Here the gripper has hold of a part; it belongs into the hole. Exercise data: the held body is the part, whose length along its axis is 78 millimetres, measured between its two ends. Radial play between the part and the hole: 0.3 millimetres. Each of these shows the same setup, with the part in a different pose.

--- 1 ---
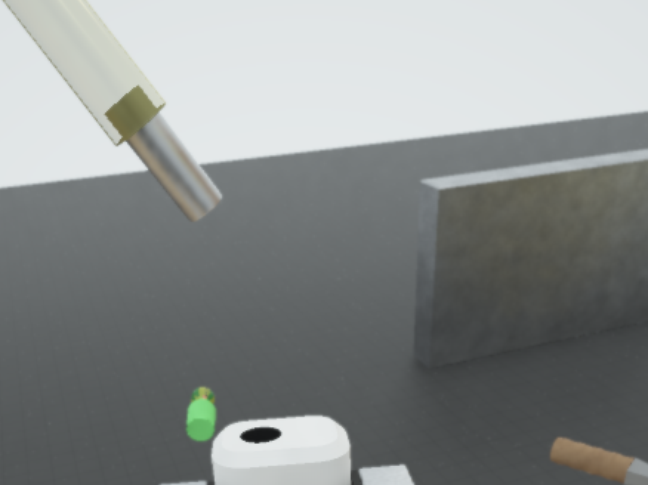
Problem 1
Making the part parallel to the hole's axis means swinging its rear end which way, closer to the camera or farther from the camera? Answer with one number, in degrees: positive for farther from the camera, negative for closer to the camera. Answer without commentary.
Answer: 10

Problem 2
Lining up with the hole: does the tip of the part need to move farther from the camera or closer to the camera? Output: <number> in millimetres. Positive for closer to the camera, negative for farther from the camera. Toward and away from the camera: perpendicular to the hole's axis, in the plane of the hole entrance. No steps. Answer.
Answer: -2.4

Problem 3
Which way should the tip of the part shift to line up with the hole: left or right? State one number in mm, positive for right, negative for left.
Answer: 4.0

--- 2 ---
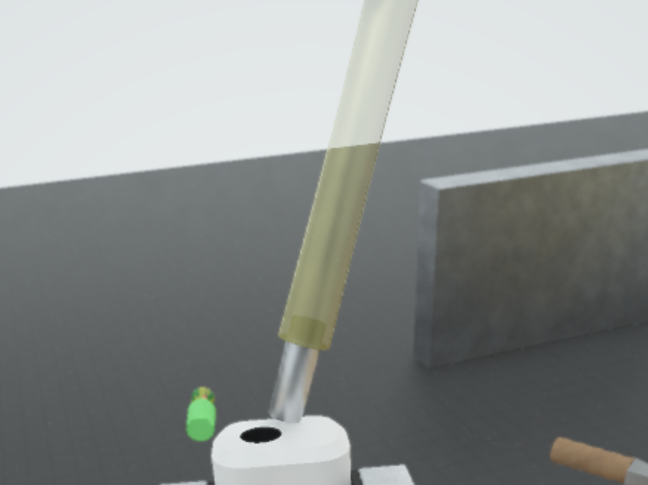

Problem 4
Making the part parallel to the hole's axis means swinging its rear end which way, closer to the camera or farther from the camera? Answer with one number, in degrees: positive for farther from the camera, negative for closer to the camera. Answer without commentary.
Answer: -4

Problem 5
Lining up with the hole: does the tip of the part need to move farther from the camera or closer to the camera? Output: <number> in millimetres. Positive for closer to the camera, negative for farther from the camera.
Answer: 3.7

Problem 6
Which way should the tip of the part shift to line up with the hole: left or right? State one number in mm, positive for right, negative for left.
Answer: -3.5

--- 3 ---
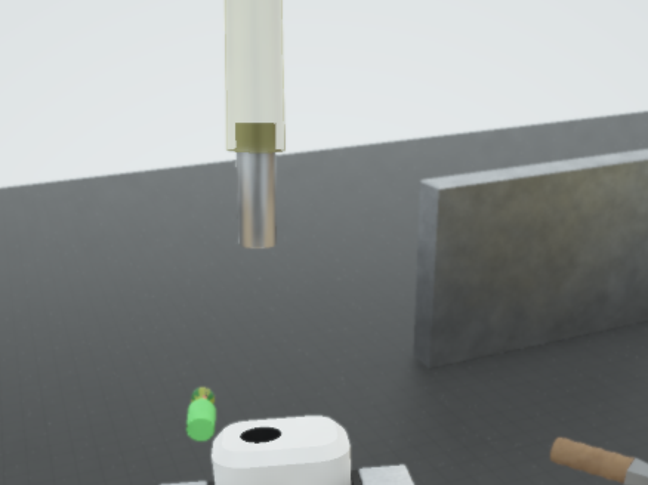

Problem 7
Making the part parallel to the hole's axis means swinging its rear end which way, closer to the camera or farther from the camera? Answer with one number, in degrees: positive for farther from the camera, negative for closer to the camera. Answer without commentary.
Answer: 2

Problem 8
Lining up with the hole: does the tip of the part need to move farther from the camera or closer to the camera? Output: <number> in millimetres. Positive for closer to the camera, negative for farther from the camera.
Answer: 3.9

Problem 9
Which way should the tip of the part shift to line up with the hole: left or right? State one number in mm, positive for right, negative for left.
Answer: -1.8

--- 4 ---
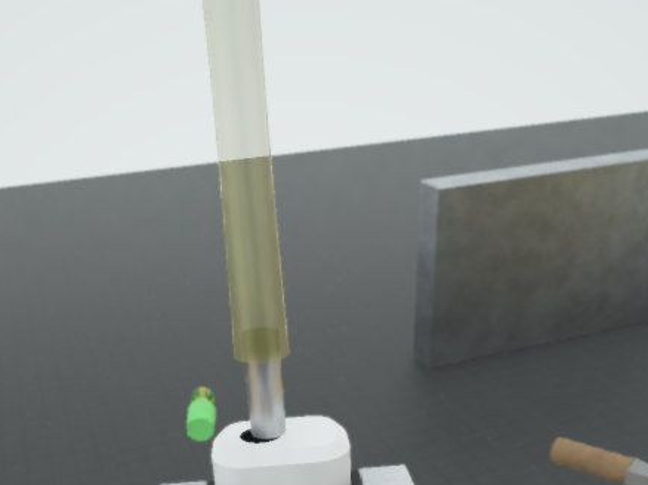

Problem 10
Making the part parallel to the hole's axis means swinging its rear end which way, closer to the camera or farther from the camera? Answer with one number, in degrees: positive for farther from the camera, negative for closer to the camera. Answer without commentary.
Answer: 0

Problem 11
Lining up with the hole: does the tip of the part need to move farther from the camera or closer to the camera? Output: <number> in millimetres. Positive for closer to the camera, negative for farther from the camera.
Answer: 0.2

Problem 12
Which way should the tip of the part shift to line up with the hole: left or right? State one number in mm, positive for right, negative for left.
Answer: -1.1
